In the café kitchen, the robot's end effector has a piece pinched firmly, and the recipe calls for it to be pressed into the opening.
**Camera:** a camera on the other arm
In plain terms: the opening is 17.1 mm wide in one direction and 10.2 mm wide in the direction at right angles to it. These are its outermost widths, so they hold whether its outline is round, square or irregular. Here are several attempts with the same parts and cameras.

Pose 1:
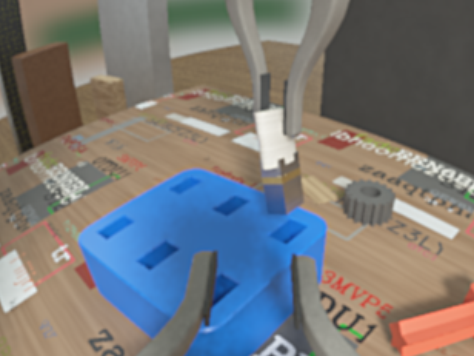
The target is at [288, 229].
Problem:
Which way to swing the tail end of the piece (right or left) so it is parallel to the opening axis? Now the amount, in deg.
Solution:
Right, 9 deg
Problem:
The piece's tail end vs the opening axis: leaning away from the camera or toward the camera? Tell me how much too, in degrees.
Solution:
Away, 15 deg
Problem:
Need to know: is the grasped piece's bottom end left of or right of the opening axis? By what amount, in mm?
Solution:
Left, 1.1 mm
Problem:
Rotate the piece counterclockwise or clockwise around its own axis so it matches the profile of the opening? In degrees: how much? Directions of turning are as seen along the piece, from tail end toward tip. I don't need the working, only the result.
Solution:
Clockwise, 8 deg
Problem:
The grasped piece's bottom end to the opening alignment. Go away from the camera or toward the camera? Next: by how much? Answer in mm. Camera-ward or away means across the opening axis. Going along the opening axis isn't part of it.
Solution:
Toward, 1.5 mm
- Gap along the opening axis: 10.8 mm

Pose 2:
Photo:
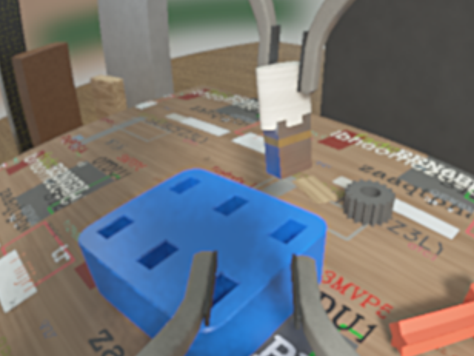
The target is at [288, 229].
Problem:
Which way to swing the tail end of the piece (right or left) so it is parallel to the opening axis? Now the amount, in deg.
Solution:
Right, 5 deg
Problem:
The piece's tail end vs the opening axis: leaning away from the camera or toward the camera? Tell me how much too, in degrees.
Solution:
Away, 4 deg
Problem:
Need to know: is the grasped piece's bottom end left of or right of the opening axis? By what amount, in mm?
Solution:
Left, 0.2 mm
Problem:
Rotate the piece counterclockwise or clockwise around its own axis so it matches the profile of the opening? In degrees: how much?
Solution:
Counterclockwise, 14 deg
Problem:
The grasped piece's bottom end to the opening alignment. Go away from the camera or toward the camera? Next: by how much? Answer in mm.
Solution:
Toward, 0.2 mm
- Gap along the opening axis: 30.6 mm

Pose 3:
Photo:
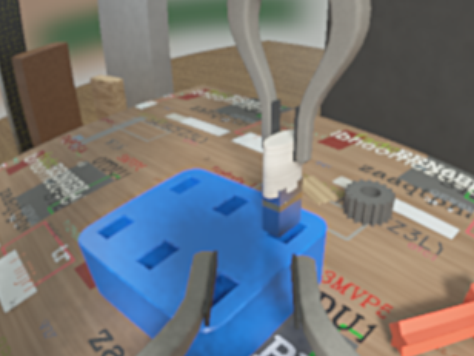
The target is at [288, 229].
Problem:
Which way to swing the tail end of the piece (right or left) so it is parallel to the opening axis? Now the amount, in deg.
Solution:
Left, 1 deg
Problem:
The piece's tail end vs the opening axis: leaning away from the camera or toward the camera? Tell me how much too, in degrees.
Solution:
Away, 1 deg
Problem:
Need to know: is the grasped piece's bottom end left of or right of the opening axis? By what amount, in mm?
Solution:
Left, 3.2 mm
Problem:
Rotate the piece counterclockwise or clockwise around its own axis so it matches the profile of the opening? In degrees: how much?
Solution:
0 deg
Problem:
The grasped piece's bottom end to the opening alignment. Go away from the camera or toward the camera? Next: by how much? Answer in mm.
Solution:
Toward, 2.0 mm
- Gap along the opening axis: 0.4 mm

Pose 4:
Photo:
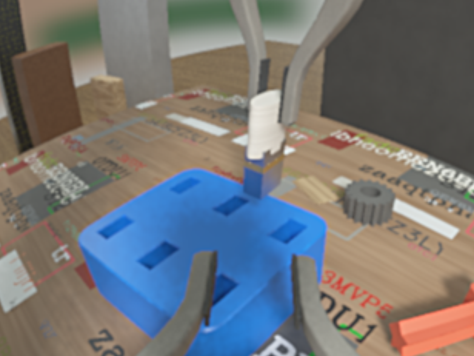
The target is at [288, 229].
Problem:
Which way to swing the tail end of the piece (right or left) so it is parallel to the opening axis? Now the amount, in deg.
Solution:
Left, 5 deg
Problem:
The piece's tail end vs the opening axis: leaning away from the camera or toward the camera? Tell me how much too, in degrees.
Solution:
Toward, 4 deg
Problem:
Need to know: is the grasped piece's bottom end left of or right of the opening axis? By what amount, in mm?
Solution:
Left, 12.1 mm
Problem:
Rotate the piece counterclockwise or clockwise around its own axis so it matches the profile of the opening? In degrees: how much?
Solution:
Clockwise, 6 deg
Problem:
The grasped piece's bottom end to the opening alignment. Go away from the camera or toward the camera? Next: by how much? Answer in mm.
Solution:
Toward, 9.0 mm
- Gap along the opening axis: 16.7 mm

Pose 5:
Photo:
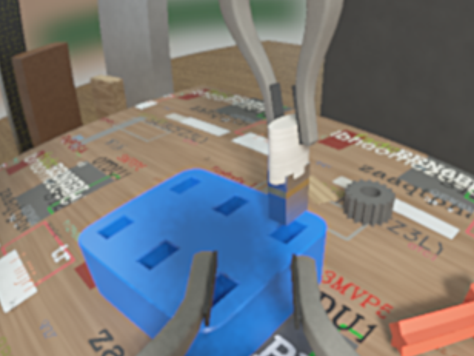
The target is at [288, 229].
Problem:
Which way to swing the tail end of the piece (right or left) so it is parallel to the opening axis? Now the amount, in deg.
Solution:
0 deg
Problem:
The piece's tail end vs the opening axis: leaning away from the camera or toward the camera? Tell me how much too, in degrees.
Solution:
0 deg
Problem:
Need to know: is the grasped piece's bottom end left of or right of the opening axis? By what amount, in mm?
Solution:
Left, 0.2 mm
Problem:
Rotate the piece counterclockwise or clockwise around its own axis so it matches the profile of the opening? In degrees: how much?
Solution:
0 deg
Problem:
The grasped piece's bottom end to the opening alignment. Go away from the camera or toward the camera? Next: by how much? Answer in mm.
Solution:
Away, 0.1 mm
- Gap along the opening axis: 8.8 mm

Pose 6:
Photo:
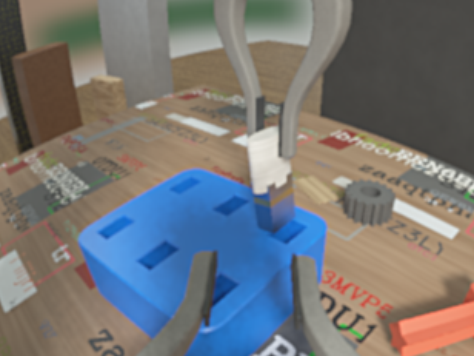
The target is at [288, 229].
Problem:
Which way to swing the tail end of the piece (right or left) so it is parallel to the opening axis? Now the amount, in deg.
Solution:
Right, 5 deg
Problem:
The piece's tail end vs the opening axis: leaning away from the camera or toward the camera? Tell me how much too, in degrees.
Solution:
Away, 4 deg
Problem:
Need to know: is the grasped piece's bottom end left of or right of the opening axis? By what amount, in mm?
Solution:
Left, 5.4 mm
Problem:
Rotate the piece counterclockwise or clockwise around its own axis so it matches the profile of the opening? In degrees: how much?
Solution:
0 deg
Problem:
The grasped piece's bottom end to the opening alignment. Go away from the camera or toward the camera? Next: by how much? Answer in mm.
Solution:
Toward, 4.3 mm
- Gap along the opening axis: 0.7 mm
